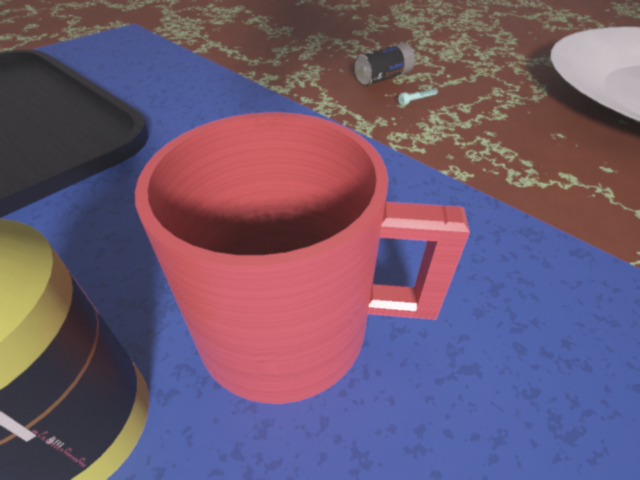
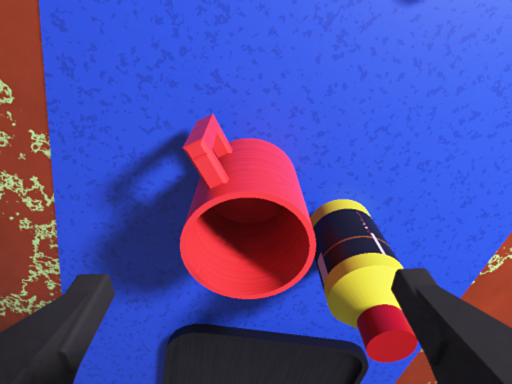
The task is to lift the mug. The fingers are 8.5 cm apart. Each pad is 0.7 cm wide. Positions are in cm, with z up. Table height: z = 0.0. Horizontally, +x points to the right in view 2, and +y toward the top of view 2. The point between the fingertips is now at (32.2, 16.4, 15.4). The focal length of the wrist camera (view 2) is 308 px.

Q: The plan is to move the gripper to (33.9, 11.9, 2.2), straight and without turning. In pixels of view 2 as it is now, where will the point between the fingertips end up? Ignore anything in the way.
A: (274, 197)

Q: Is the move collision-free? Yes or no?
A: No

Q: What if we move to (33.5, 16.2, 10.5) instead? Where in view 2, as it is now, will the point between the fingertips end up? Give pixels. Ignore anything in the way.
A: (280, 204)

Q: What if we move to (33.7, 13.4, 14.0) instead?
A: (289, 311)
